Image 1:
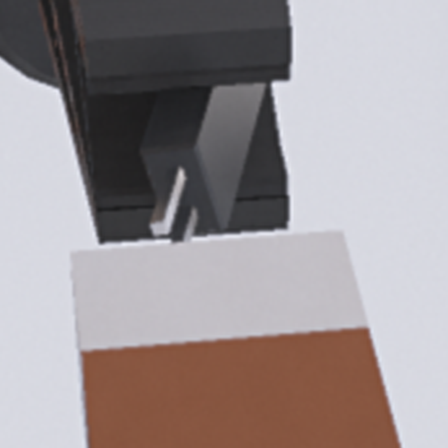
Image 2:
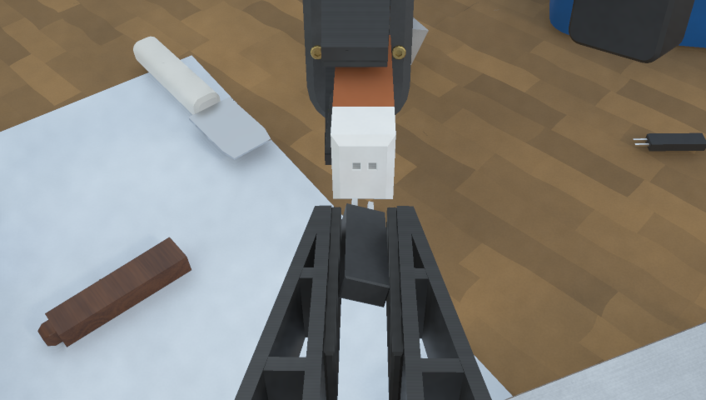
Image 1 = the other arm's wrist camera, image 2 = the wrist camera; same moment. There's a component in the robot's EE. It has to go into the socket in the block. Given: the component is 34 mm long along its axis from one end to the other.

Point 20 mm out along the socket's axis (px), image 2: (364, 232)
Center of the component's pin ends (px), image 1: (166, 248)
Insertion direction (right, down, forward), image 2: [0.02, -0.68, 0.74]
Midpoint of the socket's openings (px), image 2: (364, 166)

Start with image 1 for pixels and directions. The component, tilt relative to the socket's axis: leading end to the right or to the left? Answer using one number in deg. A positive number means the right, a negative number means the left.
-16

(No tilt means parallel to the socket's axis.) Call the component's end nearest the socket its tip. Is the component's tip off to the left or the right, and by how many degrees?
The left, 16°

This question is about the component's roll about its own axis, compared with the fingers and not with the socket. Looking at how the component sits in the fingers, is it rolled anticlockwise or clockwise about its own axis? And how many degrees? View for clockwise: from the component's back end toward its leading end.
15° clockwise
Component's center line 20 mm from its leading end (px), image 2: (363, 249)
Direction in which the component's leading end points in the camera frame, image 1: [-0.16, 0.69, -0.70]

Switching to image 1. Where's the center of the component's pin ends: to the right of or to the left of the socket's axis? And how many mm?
4 mm left

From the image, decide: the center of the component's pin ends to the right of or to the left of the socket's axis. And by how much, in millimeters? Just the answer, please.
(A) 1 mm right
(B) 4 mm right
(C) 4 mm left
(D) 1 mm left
C
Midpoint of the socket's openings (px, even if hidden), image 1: (232, 300)
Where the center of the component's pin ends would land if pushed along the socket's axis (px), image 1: (176, 308)

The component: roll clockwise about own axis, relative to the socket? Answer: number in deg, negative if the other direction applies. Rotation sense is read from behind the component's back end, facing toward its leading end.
15
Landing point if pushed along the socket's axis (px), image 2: (362, 180)
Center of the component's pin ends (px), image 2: (362, 201)
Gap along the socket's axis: 7 mm
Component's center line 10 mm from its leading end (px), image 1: (190, 167)

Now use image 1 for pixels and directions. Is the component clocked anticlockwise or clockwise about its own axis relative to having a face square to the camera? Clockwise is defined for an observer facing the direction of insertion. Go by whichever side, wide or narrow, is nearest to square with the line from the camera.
Clockwise

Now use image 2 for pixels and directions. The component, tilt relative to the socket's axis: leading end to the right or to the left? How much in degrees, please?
1° left

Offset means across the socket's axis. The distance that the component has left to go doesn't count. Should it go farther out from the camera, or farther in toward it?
Farther in toward the camera, 4 mm.

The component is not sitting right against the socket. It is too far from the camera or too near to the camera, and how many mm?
Too far from the camera, by 4 mm.
